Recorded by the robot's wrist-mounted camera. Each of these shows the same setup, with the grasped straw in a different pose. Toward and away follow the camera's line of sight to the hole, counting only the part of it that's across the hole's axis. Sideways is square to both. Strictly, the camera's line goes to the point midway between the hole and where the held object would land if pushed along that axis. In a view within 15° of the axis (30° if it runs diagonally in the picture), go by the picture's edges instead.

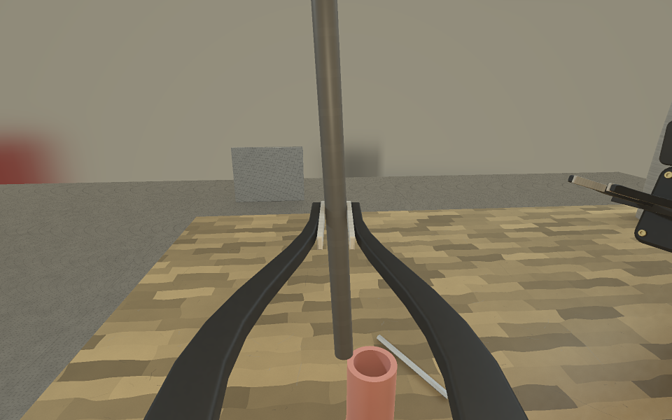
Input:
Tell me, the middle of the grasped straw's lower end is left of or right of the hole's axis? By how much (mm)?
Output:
Left, 12 mm
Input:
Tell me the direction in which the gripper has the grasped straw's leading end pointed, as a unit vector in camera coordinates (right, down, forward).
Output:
[0.05, 0.94, 0.33]

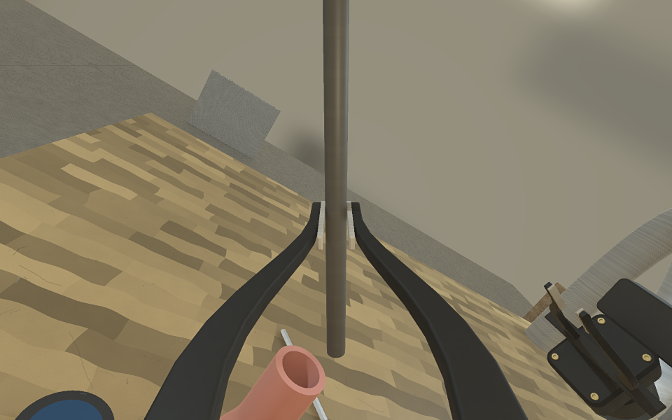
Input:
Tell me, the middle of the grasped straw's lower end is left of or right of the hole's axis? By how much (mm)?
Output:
Right, 7 mm
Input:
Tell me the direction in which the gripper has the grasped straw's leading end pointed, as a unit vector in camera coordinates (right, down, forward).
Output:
[0.00, 0.93, 0.36]

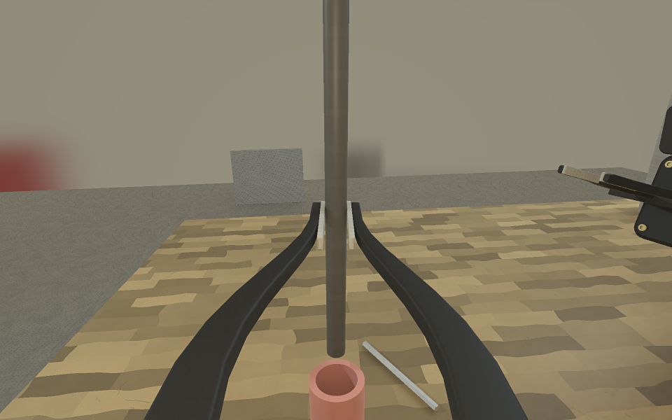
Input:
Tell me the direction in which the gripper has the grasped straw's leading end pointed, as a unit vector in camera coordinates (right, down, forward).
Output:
[0.00, 0.93, 0.36]

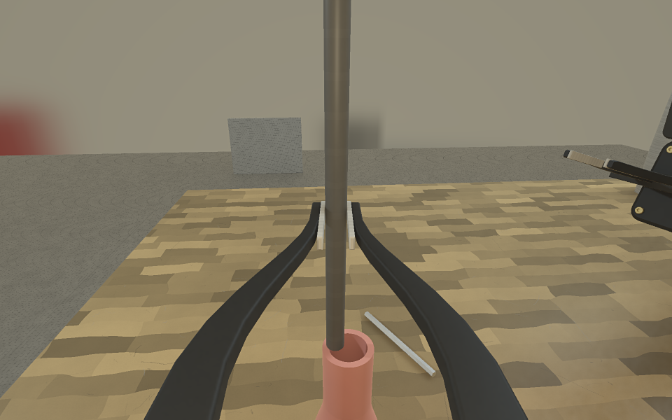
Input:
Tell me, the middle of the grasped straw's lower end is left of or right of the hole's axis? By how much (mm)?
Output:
Left, 6 mm
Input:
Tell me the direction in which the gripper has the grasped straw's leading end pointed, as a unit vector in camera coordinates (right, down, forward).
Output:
[-0.01, 0.91, 0.42]

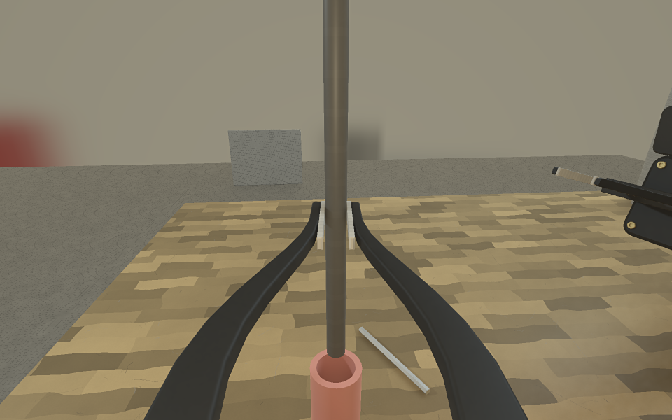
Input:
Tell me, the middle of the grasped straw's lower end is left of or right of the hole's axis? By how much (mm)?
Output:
0 mm
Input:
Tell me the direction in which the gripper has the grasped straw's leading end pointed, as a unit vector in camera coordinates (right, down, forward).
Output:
[0.00, 0.93, 0.36]

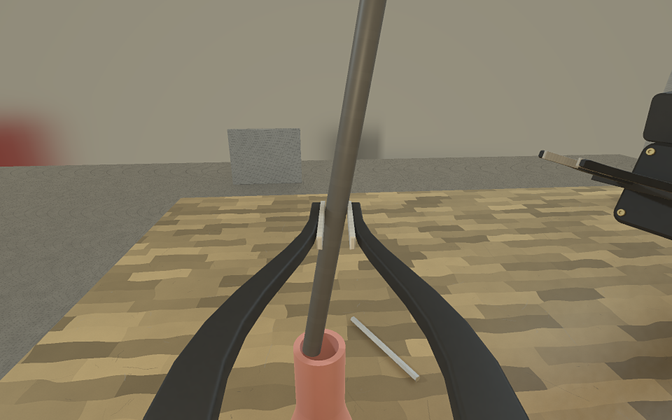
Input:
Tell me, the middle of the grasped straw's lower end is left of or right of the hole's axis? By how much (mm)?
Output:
Left, 3 mm
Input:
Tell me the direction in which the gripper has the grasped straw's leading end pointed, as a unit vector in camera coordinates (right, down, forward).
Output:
[-0.16, 0.92, 0.35]

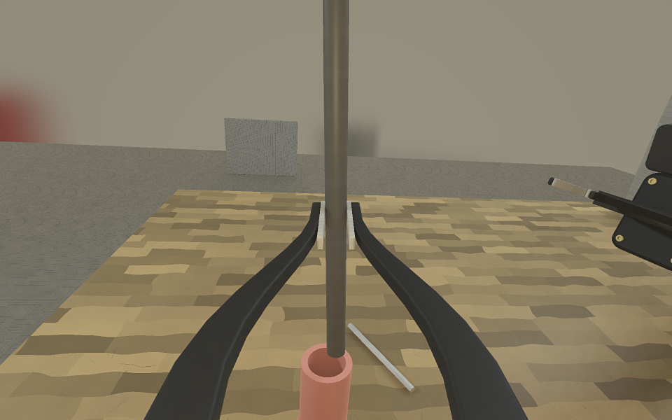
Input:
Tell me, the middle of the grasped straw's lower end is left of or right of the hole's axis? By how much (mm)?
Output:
Right, 4 mm
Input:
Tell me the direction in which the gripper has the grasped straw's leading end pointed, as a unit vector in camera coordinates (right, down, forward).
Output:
[0.00, 0.93, 0.36]

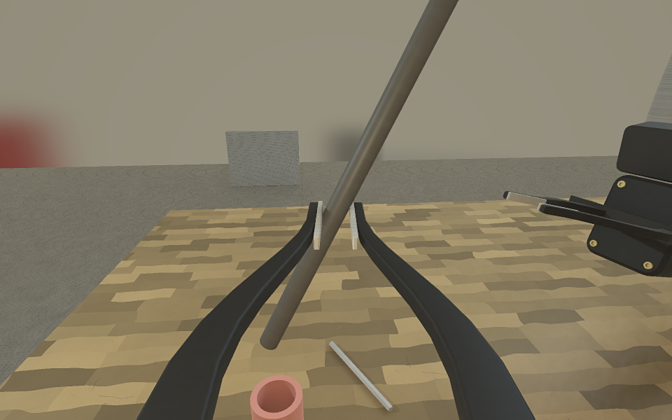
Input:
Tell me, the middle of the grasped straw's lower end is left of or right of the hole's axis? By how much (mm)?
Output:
Left, 1 mm
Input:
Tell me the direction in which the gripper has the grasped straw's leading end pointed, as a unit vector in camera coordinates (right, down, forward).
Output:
[-0.44, 0.85, 0.29]
